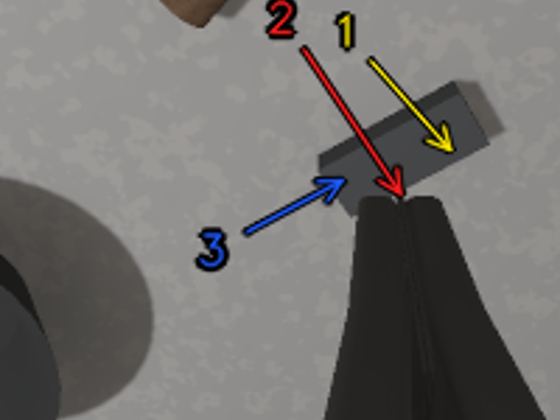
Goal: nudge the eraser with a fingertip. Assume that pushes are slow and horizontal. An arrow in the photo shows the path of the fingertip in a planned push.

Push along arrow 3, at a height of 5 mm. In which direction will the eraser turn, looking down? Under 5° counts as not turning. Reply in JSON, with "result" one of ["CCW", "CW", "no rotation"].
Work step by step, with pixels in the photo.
The push goes from (246, 232) to (341, 180).
In the photo, it goes mostly right.
The center of mass is at (401, 149).
The push's line passes through the center of mass.
Pushing right, through the center of mass, slides it with almost no turn.
Answer: {"result": "no rotation"}
